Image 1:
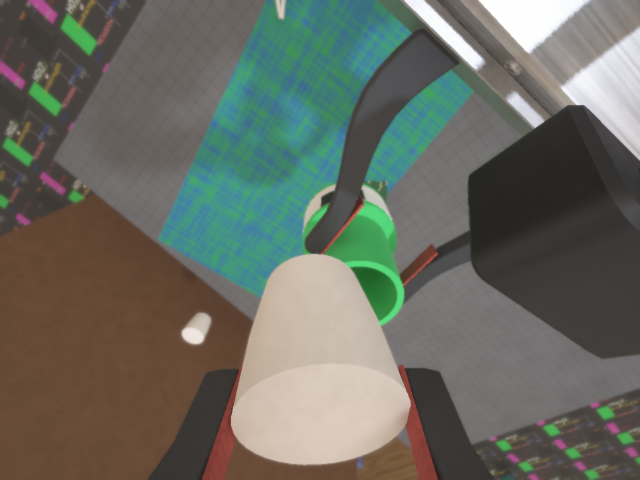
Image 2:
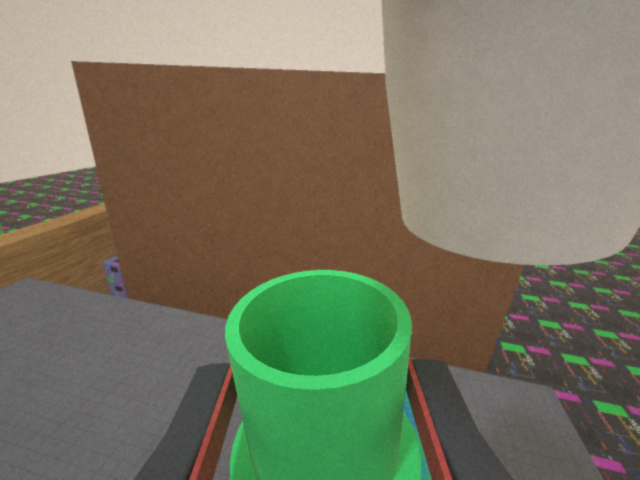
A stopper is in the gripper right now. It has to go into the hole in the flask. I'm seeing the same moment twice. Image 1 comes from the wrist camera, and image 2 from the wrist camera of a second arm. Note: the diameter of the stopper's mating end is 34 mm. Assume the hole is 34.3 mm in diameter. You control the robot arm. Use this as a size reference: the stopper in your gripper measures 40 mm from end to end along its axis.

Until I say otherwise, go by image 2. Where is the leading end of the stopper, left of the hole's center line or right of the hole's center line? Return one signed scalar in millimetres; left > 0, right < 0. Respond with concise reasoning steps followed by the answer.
Leading end at (500, 215), hole at (318, 313)
Gap along the axis ≈ 25.3 mm
Pushed straight in, it lands at (473, 345)
Its miss has a component of 156.0 px right
Scale that way ≈ 5.06 px/mm
Offset = 156.0 / 5.06 = 30.8 mm
Answer: -30.8
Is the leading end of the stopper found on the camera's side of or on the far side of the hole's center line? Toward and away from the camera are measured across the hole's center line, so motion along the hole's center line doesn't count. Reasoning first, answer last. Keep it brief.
Image 2: leading end at (500, 215), hole at (318, 313)
Image 1: leading end at (312, 292), hole at (356, 298)
Let g be the gap along the axis, d the offset away from image 2's camera, and s the offset to the right in image 2
s ≈ 30.8 mm
In image 2 it looks 13.0 mm out along the axis: 0.8 g + 0.57 d - 0.17 s = 13.0
In image 1 it looks -13.4 mm across the axis (right is positive): -0.84 d - 0.54 s = -13.4
Solving: g = 25.5 mm, d = -3.8 mm
Answer: Camera's side
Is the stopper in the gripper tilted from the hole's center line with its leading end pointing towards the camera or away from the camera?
Away
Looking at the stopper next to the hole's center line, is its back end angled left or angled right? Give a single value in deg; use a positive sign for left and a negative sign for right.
3
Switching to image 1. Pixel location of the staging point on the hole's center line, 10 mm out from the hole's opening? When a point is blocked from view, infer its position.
(359, 316)
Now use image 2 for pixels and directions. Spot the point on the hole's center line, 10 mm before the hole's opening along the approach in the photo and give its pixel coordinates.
(316, 274)
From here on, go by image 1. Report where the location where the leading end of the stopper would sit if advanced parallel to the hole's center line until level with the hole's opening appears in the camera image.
(314, 248)
